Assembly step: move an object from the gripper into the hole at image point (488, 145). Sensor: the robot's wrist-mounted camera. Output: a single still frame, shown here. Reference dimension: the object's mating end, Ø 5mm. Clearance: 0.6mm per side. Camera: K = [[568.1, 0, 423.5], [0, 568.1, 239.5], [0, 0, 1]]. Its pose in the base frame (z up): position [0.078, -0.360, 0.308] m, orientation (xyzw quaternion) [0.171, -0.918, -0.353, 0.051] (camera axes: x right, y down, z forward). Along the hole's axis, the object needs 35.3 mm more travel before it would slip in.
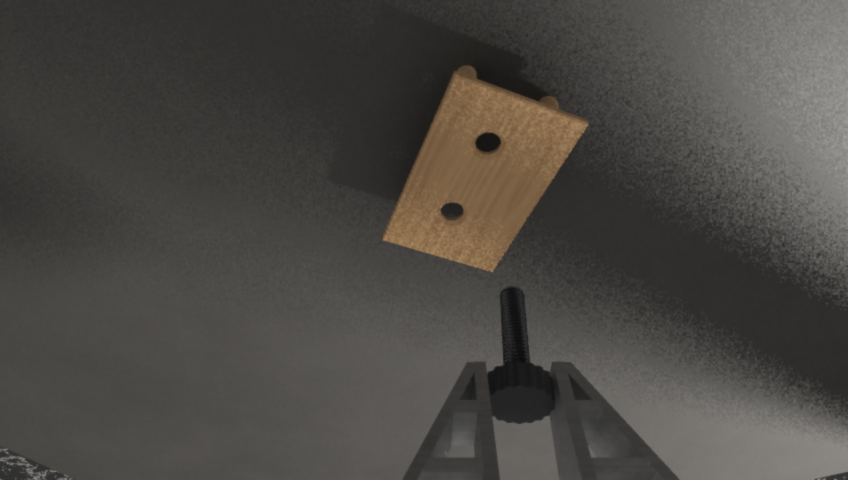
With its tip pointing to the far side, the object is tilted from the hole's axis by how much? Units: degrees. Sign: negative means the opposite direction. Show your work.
Tip at (511, 293)
20 mm back along its center line: (517, 376)
If it were straight, that would be at (521, 376)
The difference has a component of 0.0 px to the far side
At about 3.27 px/mm, that's 0.0 / 3.27 = 0.0 mm
Its back end leans asin(0.0 / 20) = 0° that way
Answer: 0

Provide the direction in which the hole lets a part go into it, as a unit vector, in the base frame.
[0.00, 0.00, -1.00]

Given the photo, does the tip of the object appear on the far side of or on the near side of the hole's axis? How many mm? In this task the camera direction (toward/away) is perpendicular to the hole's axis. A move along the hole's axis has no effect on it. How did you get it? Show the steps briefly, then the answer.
Tip at (511, 293), hole at (488, 145)
Gap along the axis ≈ 35.3 mm
Pushed straight in, it lands at (499, 190)
Its miss has a component of 45.4 px to the far side
Scale that way ≈ 3.39 px/mm
Offset = 45.4 / 3.39 = 13.4 mm
Answer: Far side, 13.4 mm

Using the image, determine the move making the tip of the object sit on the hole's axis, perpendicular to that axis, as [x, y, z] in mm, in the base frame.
[8.0, -10.8, 0.0]

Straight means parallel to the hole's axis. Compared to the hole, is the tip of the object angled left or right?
Right.

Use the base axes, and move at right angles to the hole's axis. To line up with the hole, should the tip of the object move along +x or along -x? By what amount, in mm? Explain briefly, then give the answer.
Move right ≈ -1.4 mm, along [-0.86, -0.51, 0.00]
Move to the far side ≈ -13.4 mm, along [-0.51, 0.86, 0.00]
x: -1.4 × -0.86 + -13.4 × -0.51 = 8.0 mm
Answer: +x, 8.0 mm

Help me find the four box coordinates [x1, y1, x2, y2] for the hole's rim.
[475, 134, 501, 156]

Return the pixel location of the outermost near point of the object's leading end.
(510, 285)

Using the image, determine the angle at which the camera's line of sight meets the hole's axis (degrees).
33°

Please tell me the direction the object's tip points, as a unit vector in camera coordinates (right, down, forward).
[0.06, -0.67, 0.74]
